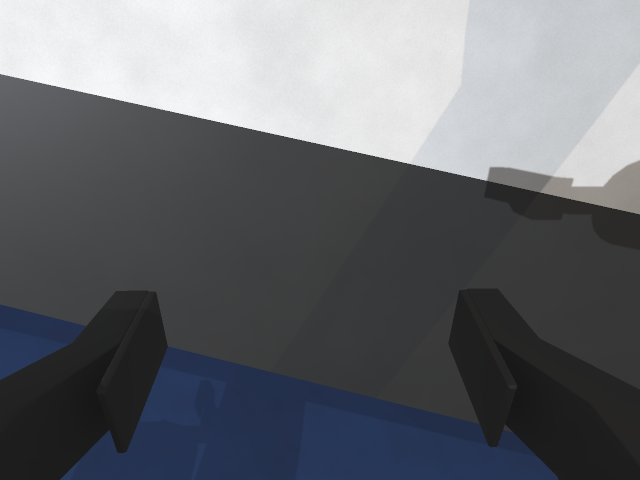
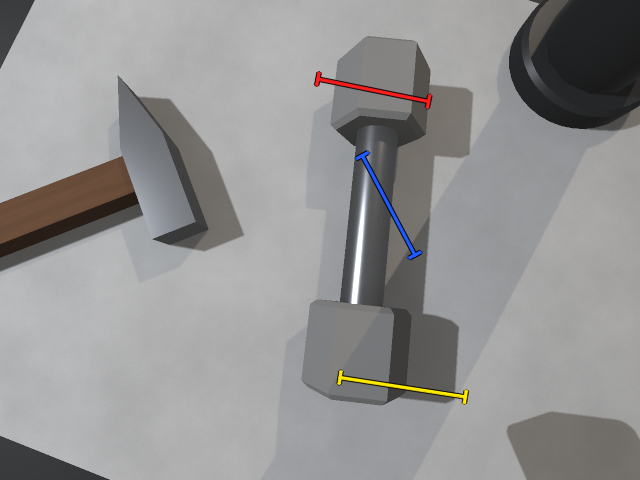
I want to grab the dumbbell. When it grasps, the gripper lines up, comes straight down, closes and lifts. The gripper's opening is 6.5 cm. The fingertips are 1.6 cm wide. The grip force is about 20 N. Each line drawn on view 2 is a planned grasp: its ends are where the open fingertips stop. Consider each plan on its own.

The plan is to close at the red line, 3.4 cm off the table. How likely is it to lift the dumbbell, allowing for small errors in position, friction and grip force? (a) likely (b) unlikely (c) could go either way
b

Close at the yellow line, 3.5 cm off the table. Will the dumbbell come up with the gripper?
No
